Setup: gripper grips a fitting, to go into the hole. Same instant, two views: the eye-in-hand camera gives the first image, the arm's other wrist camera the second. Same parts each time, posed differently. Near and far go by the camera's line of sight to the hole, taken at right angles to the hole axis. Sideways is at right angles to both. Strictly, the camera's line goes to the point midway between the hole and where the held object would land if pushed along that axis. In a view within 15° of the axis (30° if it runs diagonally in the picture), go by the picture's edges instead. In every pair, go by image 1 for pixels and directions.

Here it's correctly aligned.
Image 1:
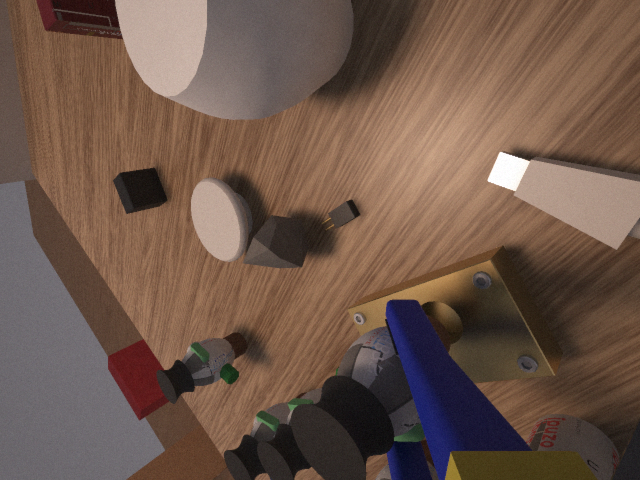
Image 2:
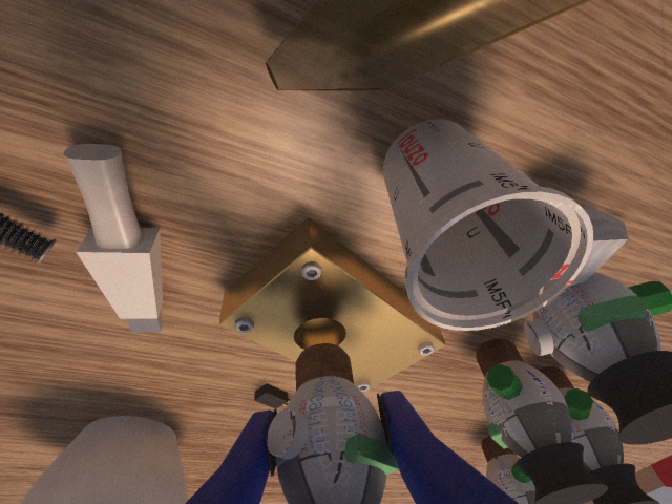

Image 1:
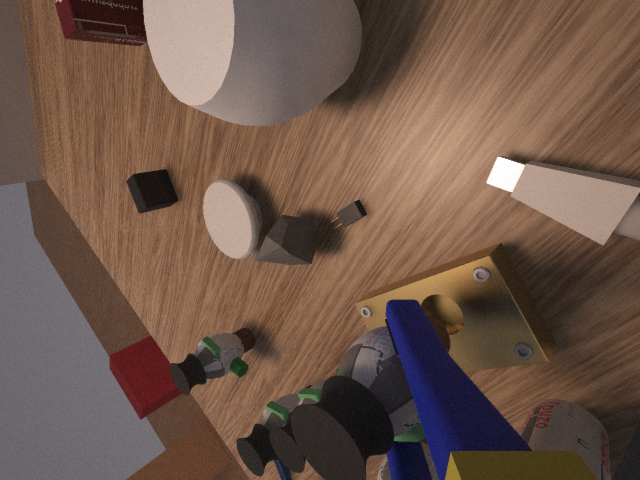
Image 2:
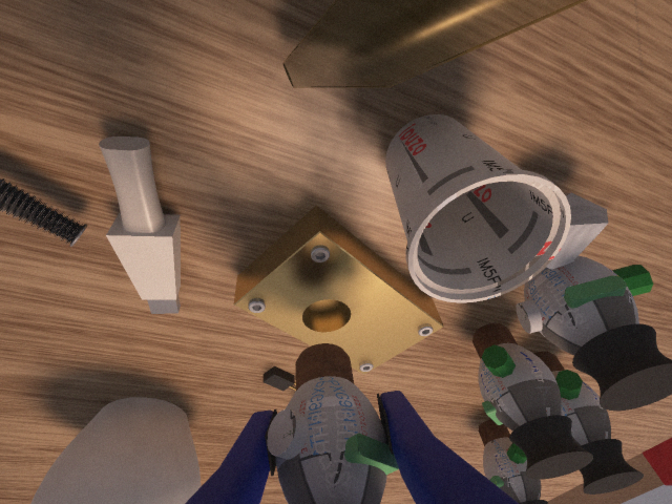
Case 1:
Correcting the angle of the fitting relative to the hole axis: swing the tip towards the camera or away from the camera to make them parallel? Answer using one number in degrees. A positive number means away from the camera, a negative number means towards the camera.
0

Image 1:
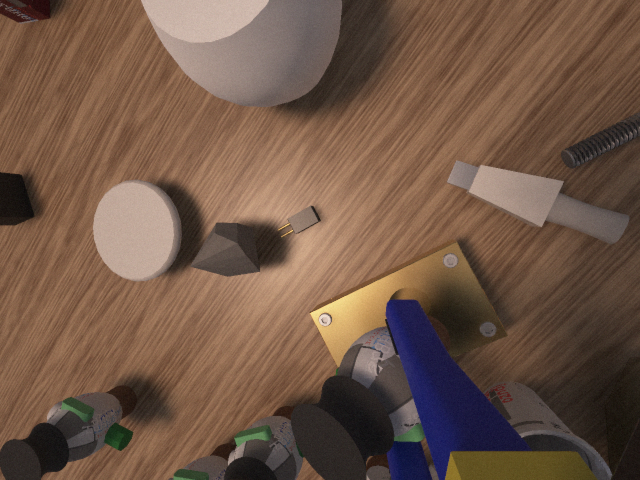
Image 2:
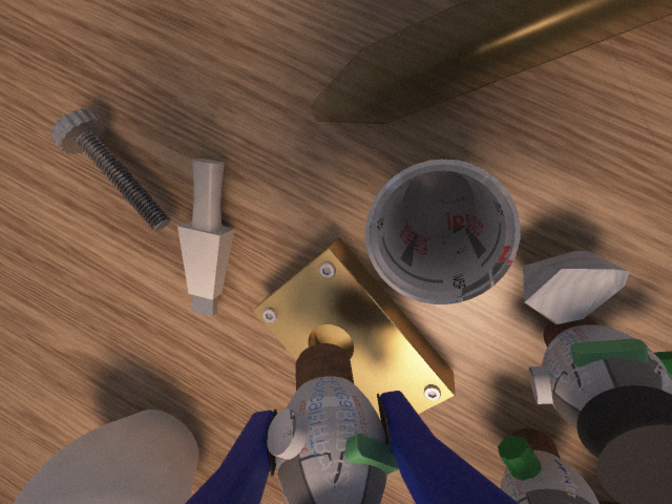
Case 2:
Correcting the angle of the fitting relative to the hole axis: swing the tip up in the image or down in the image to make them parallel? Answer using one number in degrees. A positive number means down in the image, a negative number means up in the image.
14

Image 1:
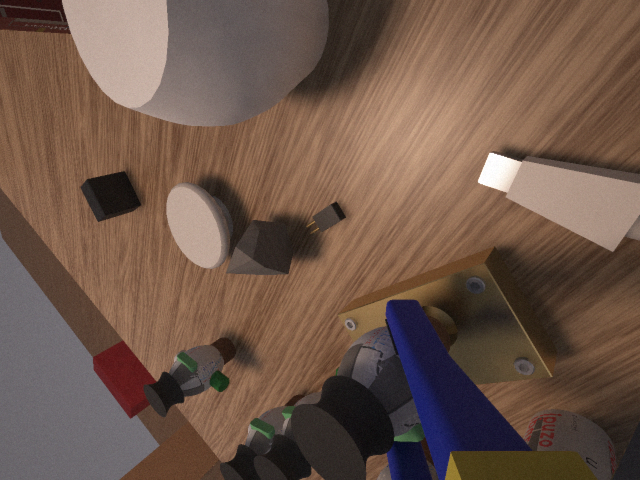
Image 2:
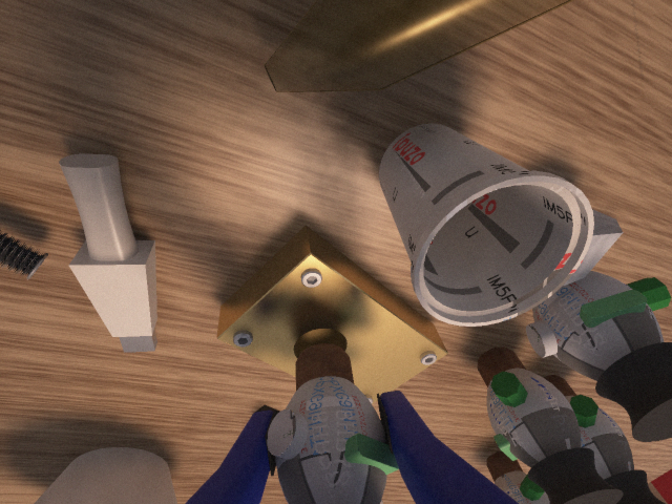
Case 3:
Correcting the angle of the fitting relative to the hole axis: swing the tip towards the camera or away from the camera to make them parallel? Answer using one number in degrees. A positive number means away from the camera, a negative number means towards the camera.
-2

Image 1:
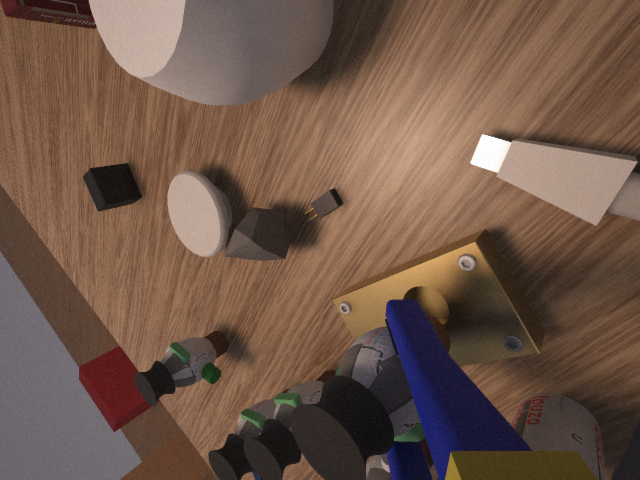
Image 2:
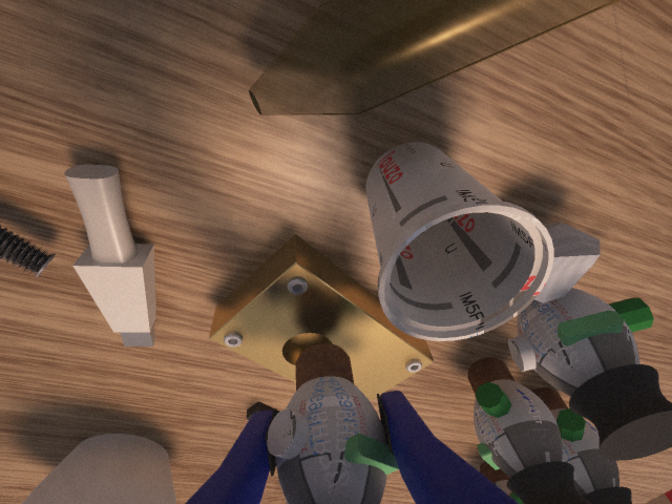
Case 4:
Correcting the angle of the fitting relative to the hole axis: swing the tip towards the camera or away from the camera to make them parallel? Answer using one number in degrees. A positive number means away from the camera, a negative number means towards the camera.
2
